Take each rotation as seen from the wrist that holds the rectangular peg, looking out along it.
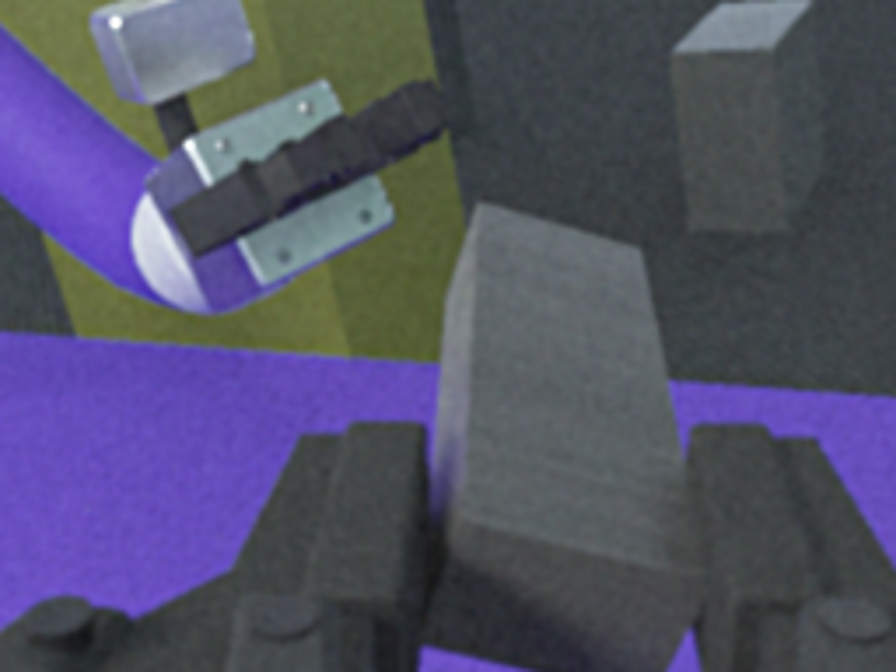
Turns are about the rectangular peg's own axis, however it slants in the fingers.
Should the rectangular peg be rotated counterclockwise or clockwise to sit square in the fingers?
Counterclockwise
